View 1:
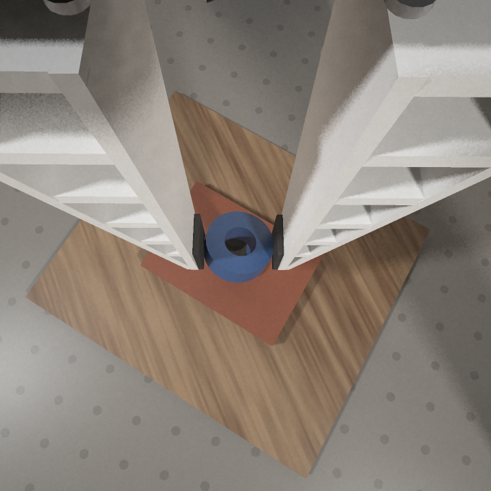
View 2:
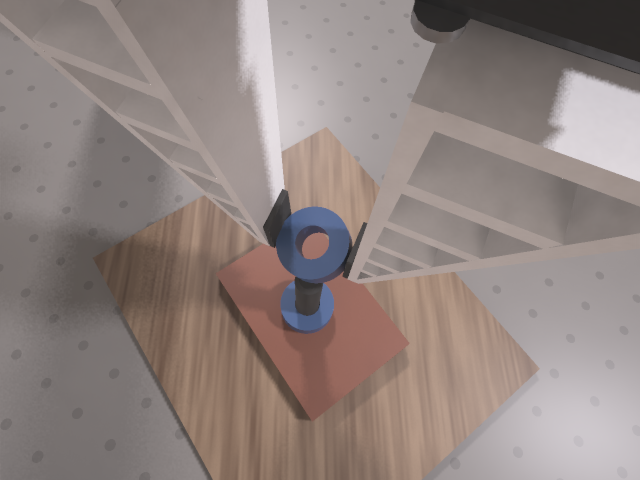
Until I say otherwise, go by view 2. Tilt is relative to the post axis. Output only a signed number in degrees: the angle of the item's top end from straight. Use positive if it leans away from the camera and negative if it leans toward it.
-10

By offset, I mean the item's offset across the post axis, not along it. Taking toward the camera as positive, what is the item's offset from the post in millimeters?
-10 mm

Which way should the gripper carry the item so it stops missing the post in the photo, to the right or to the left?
It should carry it to the left.

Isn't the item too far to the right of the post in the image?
Yes

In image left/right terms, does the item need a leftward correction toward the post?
Yes

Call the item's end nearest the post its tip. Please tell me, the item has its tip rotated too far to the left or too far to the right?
Too far to the right.

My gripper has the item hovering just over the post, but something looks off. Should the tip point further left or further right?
Further left.

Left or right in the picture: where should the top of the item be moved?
Right
